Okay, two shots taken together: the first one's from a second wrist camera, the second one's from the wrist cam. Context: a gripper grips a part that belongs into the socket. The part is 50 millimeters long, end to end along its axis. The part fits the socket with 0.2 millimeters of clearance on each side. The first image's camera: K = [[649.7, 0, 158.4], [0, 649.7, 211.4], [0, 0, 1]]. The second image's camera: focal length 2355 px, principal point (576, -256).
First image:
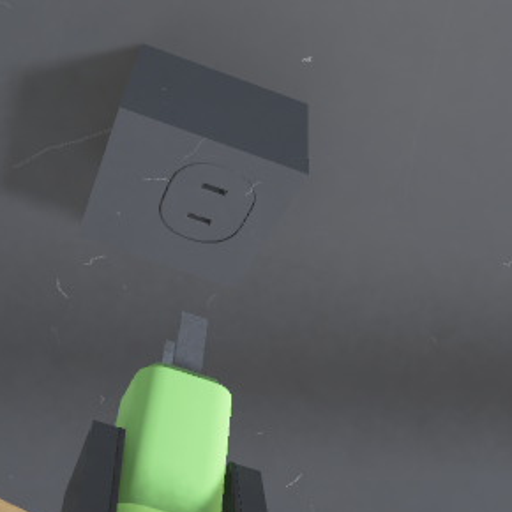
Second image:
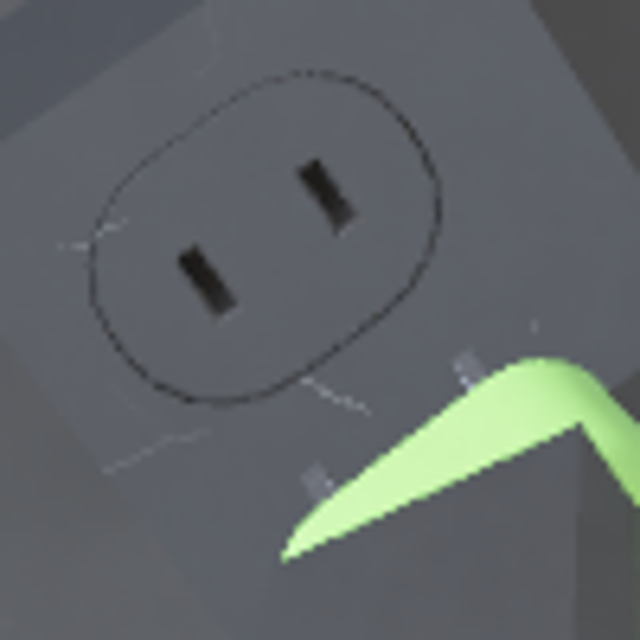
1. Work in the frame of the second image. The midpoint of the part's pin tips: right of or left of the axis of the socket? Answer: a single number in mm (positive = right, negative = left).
-0.2
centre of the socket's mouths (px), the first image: (205, 204)
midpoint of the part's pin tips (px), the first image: (185, 330)
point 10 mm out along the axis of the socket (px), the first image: (201, 229)
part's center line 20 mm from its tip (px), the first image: (173, 404)
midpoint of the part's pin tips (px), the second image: (406, 443)
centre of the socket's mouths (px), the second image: (269, 239)
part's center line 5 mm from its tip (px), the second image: (426, 473)
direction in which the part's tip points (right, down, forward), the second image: [-0.34, -0.12, 0.93]
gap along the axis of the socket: 44.9 mm
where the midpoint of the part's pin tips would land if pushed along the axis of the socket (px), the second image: (267, 238)
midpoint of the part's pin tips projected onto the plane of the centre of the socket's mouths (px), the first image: (206, 204)
